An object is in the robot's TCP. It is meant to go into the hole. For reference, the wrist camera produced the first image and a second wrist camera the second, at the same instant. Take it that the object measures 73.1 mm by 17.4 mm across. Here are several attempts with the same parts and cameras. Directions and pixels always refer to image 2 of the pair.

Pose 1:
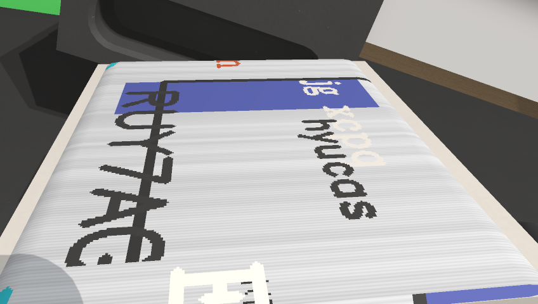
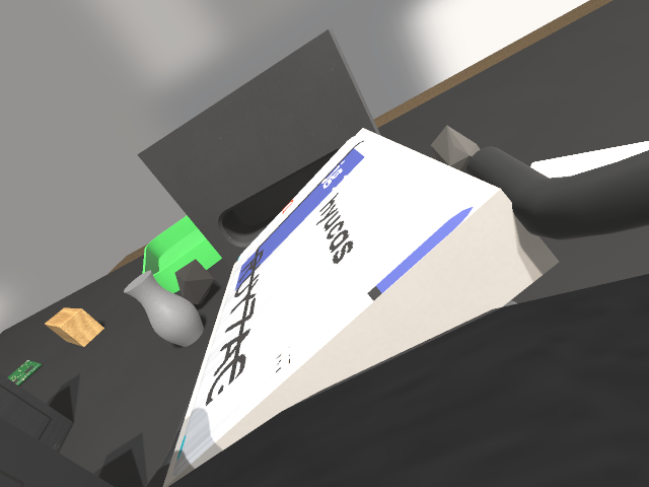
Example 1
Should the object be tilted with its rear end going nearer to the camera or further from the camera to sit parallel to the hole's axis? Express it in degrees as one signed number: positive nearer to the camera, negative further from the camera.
-7
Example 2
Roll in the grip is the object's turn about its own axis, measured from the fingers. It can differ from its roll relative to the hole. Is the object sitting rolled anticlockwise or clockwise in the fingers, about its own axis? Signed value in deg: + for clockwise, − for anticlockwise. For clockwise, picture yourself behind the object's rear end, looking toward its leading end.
0
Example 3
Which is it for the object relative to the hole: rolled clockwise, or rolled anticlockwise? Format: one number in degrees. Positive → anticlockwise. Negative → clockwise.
17
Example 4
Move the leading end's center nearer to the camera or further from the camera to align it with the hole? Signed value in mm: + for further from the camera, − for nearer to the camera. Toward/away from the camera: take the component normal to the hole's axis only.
8
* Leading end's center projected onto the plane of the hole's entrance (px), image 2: [311, 189]
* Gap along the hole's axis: 27 mm

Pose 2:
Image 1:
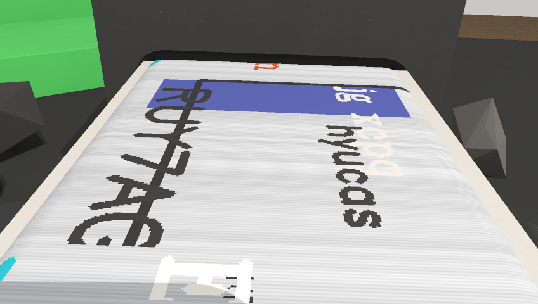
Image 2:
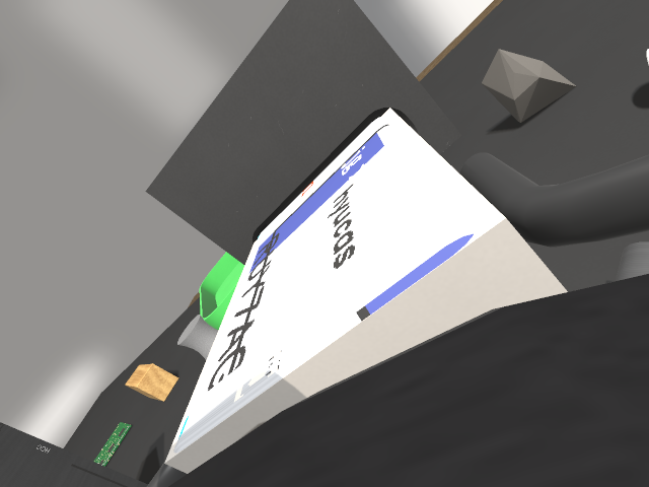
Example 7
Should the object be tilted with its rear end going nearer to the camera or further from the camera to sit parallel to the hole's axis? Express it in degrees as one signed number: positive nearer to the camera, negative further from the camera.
0
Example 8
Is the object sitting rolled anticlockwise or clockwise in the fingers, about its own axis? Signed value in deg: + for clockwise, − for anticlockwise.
0
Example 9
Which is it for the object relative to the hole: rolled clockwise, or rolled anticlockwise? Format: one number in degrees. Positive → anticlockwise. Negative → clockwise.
0
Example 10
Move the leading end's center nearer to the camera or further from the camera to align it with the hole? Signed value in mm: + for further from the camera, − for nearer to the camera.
0
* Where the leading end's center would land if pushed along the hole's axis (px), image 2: [328, 196]
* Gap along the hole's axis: 0 mm

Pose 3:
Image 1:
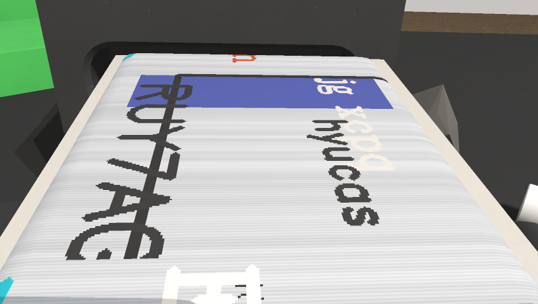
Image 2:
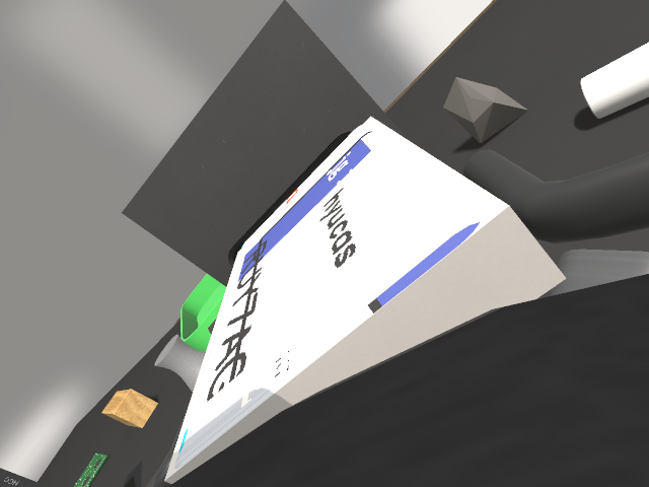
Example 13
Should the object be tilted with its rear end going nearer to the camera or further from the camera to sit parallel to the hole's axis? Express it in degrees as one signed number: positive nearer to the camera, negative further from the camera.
1
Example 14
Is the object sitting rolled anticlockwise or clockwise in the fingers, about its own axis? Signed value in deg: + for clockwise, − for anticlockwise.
1
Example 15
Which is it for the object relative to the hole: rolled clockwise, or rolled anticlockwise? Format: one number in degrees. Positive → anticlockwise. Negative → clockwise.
0
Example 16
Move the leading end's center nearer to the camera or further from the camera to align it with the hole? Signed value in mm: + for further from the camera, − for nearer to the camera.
6
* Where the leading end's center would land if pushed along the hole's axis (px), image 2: [312, 201]
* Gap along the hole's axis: 3 mm

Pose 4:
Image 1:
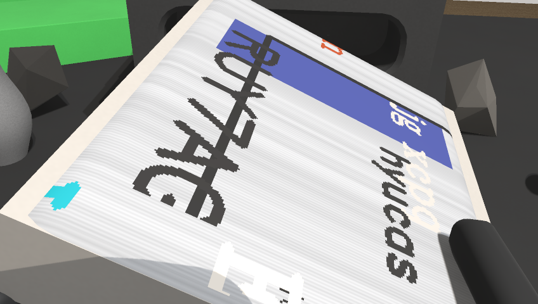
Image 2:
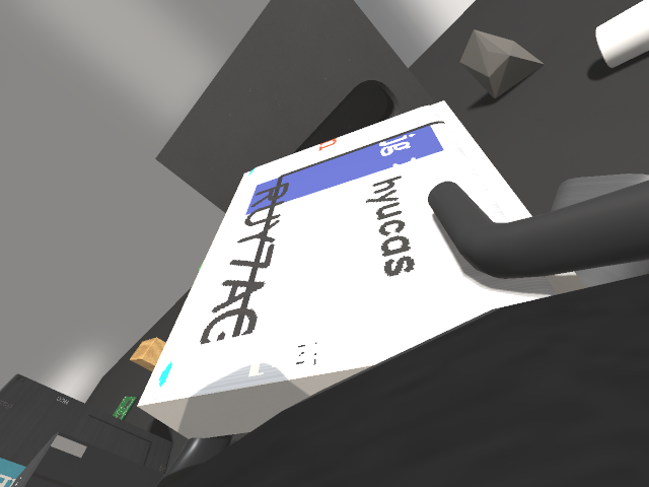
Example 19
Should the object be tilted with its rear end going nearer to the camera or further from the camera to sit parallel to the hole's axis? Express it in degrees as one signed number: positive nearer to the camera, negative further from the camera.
9
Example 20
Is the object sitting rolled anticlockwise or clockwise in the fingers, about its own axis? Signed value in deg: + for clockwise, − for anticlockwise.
24
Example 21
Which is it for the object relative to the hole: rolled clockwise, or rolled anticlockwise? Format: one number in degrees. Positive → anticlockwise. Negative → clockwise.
-24
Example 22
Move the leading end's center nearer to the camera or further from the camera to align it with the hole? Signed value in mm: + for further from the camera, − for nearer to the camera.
8
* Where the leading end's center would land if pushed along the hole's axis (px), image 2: [340, 143]
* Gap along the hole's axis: 22 mm

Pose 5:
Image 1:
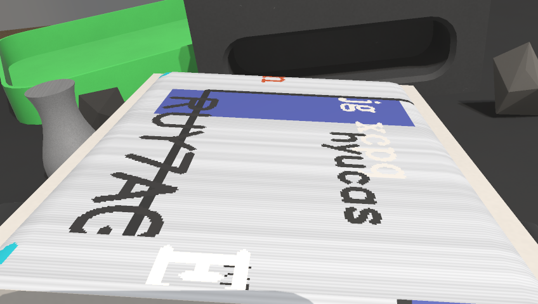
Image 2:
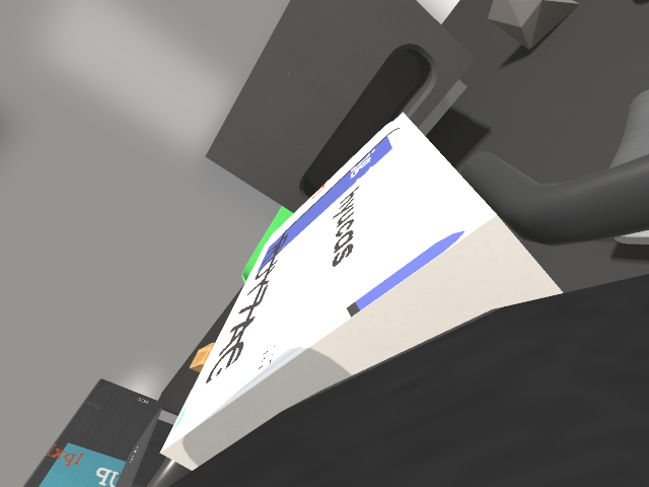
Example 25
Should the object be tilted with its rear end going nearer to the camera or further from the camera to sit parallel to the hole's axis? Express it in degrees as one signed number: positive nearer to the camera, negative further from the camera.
-3
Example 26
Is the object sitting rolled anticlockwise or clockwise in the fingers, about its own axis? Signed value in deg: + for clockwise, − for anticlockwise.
0
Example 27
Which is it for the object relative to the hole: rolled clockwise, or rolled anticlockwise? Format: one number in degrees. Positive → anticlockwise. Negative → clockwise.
-9
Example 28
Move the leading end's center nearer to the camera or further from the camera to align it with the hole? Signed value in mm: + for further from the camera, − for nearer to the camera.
-14
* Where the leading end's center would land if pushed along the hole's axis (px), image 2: [338, 175]
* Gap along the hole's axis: 29 mm

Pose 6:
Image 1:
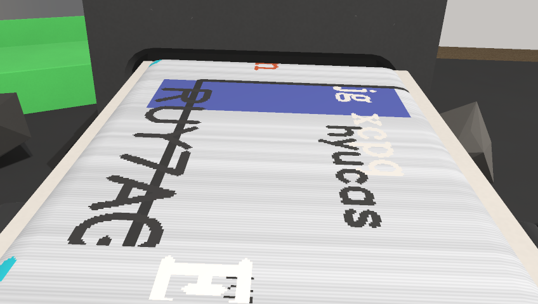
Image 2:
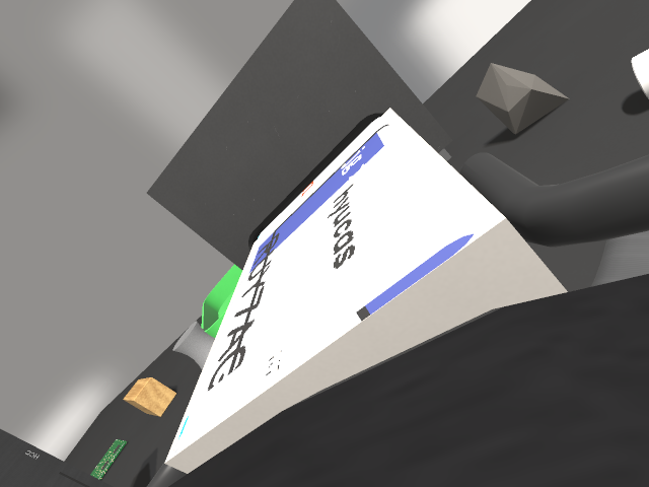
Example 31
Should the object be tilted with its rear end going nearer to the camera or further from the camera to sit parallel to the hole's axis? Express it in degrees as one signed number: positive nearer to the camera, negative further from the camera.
4
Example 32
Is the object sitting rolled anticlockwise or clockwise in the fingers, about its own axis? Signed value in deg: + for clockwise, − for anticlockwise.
0
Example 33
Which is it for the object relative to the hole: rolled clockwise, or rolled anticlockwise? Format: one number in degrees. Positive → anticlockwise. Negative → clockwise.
0
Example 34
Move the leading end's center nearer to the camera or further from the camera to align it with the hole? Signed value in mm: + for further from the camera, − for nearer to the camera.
2
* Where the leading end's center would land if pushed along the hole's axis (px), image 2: [328, 195]
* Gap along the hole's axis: 2 mm
